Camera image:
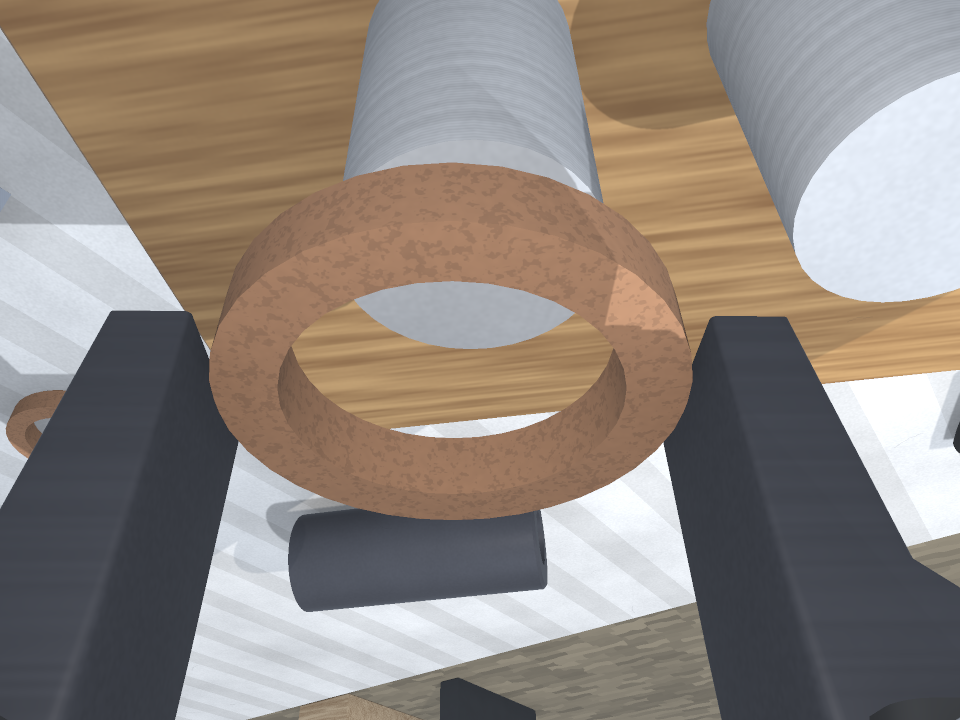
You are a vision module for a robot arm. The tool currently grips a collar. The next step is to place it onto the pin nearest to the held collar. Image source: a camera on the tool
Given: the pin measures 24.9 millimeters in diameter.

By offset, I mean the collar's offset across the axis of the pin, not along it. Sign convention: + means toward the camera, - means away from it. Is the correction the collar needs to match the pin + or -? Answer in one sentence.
The correction is -.

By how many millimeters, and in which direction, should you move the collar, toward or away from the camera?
1 mm away from the camera

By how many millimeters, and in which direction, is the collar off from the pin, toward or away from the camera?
1 mm toward the camera

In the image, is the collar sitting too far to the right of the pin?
No

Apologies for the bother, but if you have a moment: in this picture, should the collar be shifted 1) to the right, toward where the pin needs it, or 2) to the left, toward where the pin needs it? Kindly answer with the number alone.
1
